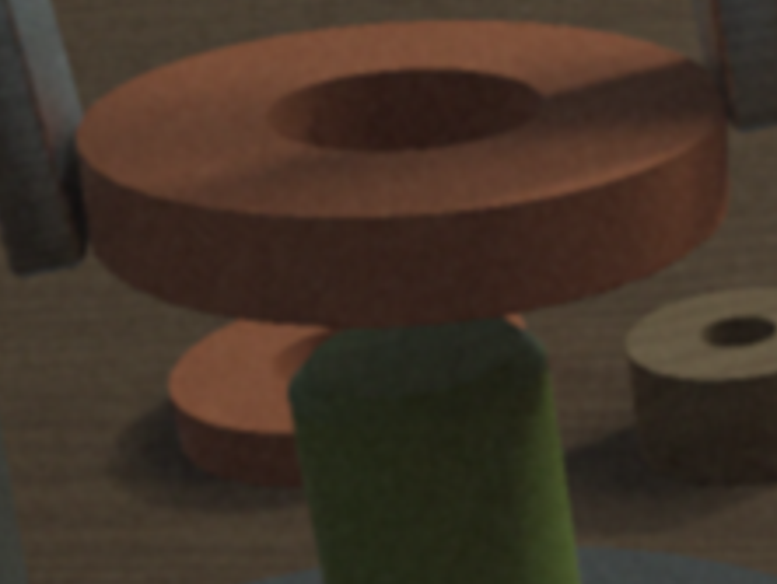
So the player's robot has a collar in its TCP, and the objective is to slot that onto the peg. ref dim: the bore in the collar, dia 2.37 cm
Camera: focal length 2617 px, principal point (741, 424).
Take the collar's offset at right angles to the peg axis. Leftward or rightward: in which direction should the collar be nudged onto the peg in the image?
Leftward
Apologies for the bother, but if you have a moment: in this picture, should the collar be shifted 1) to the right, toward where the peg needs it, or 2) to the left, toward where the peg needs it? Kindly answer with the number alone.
2
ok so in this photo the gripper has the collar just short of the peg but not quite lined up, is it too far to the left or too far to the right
too far to the right
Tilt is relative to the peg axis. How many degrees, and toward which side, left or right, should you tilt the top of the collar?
5 degrees, left
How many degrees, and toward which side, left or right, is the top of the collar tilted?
5 degrees, right
